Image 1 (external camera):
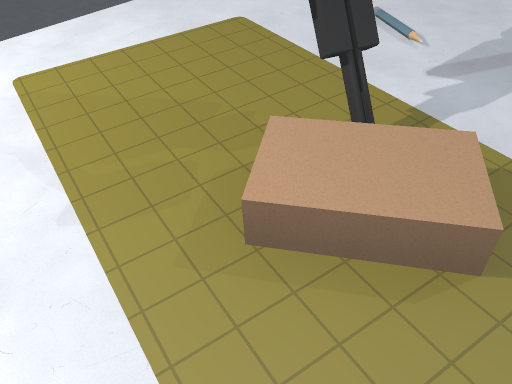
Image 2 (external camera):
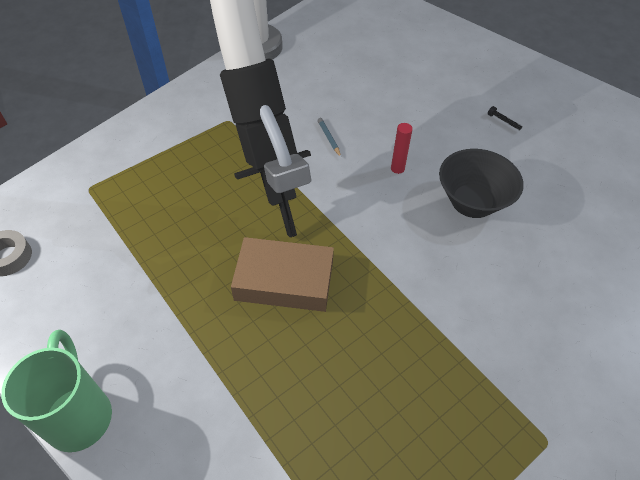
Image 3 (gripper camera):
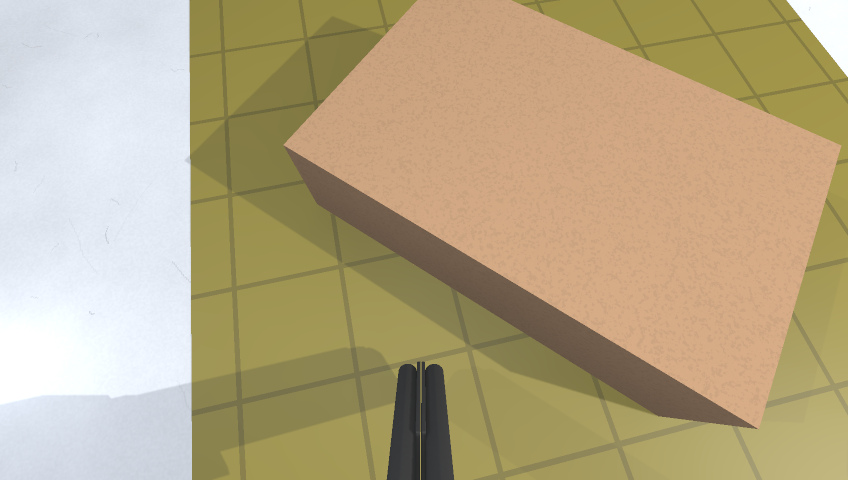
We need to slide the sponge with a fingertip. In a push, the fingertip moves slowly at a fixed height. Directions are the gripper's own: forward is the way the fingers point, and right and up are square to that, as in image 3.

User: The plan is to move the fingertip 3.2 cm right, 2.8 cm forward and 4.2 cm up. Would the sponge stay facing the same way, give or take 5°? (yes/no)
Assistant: yes

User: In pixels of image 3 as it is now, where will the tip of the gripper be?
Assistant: (535, 196)

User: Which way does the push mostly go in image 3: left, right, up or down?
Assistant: up
